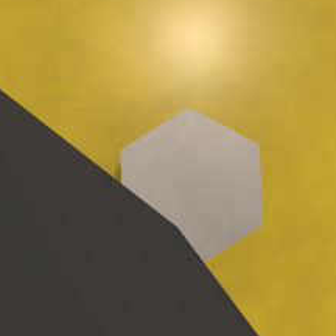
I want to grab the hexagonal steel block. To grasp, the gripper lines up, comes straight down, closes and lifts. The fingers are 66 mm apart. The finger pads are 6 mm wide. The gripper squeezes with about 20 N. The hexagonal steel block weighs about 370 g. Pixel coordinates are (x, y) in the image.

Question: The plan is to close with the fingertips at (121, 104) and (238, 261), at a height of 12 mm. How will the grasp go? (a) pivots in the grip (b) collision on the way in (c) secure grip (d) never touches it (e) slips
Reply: c
